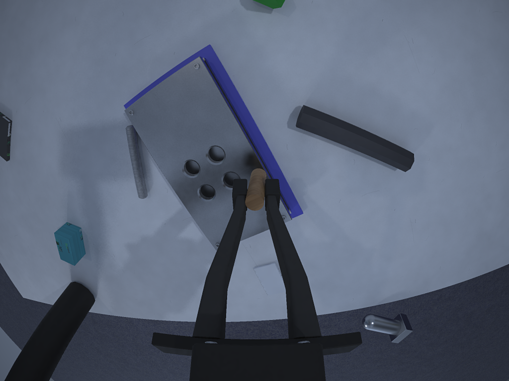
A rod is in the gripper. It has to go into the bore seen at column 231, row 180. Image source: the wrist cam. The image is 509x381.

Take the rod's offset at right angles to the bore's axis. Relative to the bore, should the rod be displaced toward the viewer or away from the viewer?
Away from the viewer
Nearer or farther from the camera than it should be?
nearer
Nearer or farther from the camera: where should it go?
farther
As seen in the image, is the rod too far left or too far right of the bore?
Too far right
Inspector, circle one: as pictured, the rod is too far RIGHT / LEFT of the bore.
Right
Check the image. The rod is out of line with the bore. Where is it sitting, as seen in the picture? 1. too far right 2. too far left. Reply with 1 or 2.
1
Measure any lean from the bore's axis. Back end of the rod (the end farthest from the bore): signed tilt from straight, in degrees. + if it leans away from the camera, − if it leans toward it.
3°
